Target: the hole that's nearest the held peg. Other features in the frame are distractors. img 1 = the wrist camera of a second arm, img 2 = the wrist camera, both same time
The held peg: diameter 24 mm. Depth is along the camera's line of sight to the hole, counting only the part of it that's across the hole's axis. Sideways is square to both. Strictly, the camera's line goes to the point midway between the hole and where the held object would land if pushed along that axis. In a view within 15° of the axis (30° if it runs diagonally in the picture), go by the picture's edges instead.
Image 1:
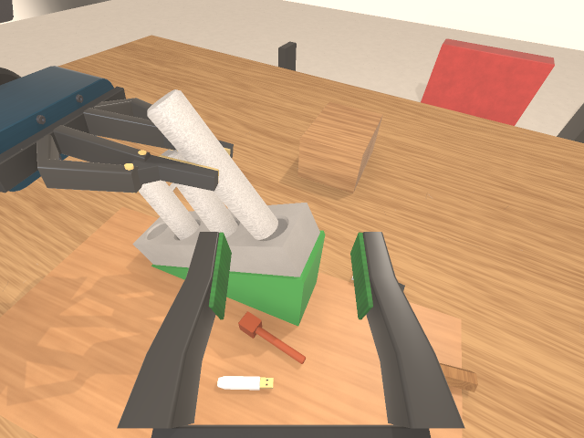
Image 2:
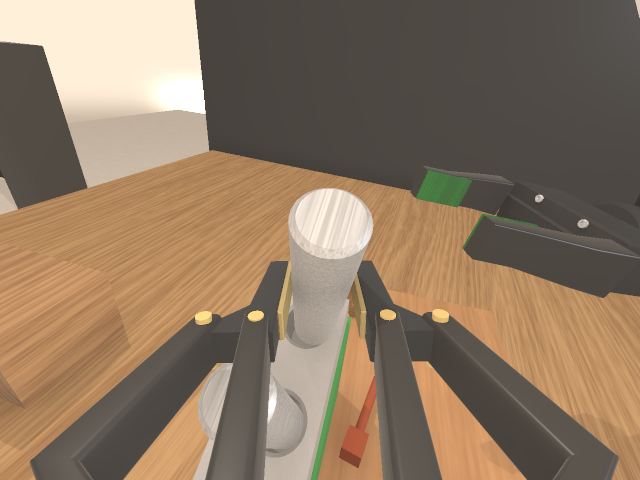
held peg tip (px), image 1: [266, 229]
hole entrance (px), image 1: [271, 227]
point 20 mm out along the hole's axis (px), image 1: [260, 209]
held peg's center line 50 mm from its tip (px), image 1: [230, 184]
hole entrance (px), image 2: [307, 322]
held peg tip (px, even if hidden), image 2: [314, 324]
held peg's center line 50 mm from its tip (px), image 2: [319, 296]
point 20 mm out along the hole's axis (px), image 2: [304, 310]
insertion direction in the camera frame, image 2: [0.04, 0.57, 0.82]
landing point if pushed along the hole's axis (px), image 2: [314, 326]
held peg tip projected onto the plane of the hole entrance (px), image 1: [268, 231]
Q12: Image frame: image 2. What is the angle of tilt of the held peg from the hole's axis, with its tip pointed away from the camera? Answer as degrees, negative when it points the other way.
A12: 6
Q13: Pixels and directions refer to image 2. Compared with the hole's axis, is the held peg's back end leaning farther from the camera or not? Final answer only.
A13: no
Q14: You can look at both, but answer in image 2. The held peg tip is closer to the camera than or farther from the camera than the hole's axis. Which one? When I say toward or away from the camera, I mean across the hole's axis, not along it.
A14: closer
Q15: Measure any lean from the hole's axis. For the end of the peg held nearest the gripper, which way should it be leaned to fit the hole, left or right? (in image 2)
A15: left
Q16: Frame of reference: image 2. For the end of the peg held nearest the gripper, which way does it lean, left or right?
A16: right
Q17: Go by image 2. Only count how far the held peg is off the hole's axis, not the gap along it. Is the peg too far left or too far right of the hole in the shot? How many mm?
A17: Right, 4.1 mm
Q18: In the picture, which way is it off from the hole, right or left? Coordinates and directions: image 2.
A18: right
